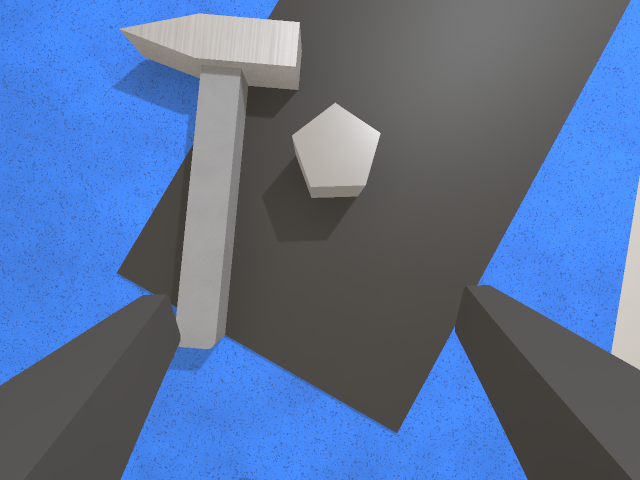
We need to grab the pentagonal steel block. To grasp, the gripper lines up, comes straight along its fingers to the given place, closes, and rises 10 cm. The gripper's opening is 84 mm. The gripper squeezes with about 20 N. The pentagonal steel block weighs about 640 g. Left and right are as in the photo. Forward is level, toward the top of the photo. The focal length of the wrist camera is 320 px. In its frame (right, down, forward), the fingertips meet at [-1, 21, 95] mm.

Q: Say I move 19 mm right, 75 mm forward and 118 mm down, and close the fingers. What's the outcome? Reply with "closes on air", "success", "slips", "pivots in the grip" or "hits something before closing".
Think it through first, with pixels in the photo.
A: Open fingertips: [282, 169] and [407, 166]
Their height above the table: 26 mm
Way in: clear.
The fingers overlap it by 20 mm from their tips.
Width at the pads: 48 mm
Once gripped, the pads press on it about 20° from head-on.
Weight: about 640 g
Center of mass: [334, 157]
The pads can hold that.
Answer: success

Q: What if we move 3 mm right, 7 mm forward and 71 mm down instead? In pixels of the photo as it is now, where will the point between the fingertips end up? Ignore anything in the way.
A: [322, 272]

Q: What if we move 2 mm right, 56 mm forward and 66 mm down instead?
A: [322, 176]

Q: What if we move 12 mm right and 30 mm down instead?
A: [347, 298]

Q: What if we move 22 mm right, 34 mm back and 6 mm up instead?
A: [397, 441]
